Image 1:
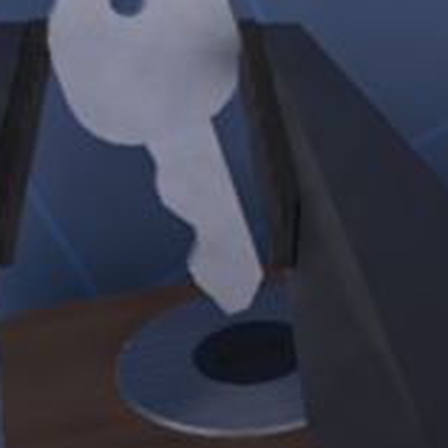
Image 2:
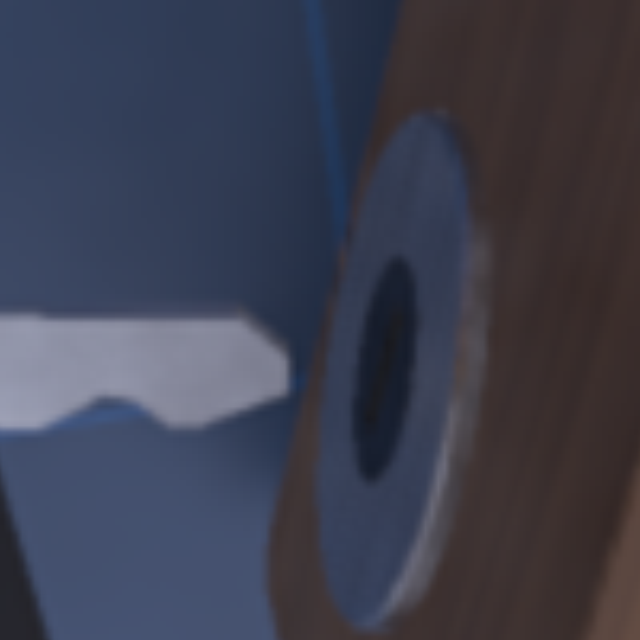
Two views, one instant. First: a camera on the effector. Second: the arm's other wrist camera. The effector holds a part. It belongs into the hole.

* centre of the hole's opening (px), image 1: [252, 351]
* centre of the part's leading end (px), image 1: [236, 307]
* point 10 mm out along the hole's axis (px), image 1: [244, 272]
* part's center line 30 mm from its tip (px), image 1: [147, 54]
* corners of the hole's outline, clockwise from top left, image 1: [214, 353], [285, 338], [291, 350], [219, 365]
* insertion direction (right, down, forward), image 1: [0.16, 0.95, 0.27]
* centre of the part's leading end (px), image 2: [287, 368]
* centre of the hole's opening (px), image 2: [384, 369]
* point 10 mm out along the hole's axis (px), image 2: [218, 349]
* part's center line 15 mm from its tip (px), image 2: [31, 367]
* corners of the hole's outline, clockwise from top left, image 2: [397, 298], [404, 320], [372, 439], [365, 417]
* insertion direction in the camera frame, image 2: [0.99, 0.15, 0.02]
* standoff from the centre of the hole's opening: 5.5 mm
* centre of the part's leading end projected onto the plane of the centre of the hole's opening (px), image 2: [378, 379]
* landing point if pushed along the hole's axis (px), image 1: [241, 350]

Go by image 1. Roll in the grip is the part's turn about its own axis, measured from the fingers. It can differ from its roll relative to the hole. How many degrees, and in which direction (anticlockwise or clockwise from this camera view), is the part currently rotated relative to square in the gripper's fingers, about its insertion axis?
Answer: 10°, anticlockwise

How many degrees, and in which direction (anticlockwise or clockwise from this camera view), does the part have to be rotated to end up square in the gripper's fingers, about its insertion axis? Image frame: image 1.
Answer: 10°, clockwise

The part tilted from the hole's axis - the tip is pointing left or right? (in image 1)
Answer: right

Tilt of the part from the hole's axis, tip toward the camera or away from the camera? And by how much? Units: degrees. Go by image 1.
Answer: toward, 3°

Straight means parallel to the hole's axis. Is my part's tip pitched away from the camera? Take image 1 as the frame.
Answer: No.

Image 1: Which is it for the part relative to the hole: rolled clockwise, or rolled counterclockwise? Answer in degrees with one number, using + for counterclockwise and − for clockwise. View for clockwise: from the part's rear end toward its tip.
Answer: +2

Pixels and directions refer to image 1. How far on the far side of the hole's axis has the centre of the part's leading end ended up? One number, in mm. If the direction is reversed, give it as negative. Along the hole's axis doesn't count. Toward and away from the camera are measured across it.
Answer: +0.5

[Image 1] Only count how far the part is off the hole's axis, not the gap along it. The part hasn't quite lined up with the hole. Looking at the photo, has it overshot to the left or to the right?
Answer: It has overshot to the left.

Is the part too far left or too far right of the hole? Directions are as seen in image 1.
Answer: left

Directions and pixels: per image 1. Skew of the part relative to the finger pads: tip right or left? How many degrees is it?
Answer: right, 19°

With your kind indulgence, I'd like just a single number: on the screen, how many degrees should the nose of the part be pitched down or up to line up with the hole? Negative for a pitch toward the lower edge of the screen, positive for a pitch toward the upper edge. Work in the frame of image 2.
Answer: -7°

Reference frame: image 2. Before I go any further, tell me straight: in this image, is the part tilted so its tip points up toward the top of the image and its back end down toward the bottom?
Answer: Yes
